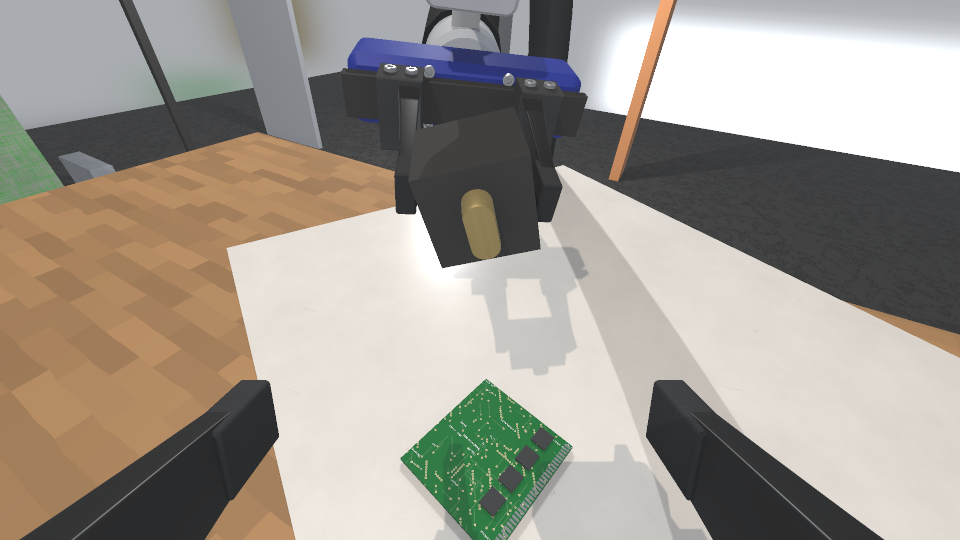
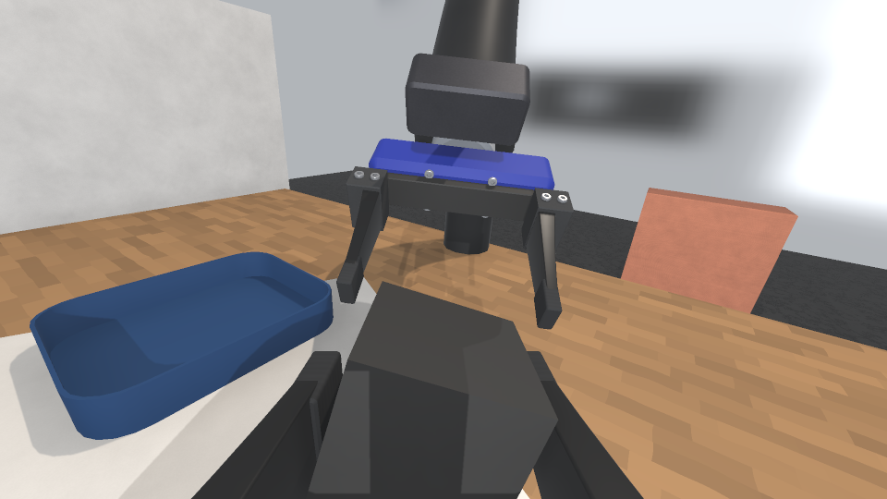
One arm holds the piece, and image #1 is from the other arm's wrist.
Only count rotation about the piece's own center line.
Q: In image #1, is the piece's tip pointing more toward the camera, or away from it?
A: toward
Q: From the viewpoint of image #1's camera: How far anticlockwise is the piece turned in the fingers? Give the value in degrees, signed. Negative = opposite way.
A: +18.5
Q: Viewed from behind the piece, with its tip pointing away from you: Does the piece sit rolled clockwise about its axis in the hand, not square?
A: yes
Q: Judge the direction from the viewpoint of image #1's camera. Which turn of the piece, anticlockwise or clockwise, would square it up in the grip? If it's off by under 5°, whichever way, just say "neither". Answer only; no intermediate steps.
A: clockwise
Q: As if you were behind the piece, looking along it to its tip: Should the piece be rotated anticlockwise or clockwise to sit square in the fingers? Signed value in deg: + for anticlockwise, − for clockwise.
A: +18.5
